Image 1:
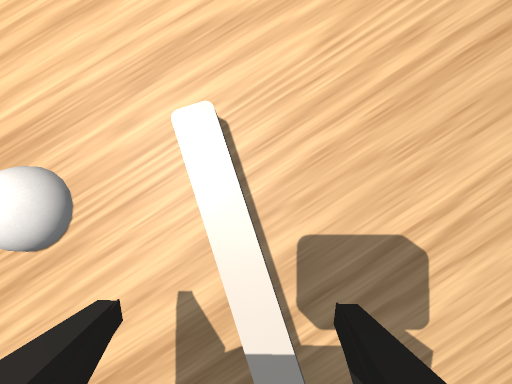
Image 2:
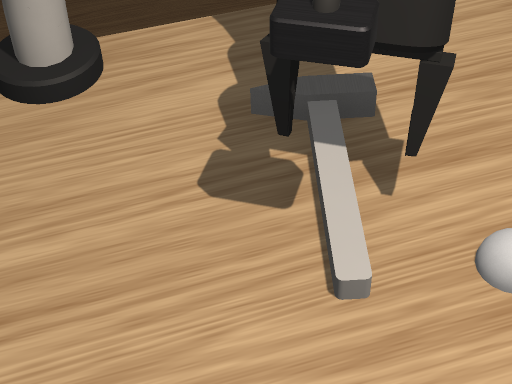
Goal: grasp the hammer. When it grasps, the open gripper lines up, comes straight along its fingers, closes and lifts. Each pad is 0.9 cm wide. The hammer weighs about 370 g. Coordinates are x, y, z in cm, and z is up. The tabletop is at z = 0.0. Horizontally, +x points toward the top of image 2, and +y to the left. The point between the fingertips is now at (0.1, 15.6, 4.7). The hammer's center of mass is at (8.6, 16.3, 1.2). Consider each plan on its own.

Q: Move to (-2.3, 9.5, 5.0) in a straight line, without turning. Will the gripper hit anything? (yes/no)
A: no

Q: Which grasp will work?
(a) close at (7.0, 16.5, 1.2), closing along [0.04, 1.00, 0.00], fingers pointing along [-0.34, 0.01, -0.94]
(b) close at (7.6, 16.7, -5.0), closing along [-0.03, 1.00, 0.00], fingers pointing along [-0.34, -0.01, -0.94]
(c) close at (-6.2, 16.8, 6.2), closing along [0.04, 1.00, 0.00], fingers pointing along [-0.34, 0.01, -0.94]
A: (a)

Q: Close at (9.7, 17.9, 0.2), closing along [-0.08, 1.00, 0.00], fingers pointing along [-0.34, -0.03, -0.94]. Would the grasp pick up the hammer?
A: No.

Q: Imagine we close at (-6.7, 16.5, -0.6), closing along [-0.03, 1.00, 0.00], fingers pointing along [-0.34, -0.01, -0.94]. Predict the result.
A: A finger hits the table on the way in.

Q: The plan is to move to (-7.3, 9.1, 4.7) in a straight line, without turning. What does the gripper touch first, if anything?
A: Nothing

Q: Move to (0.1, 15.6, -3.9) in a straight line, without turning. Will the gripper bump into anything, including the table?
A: Yes

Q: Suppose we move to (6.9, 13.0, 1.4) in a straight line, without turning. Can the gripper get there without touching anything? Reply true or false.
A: false

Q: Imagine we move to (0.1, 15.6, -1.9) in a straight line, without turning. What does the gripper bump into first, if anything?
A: The table
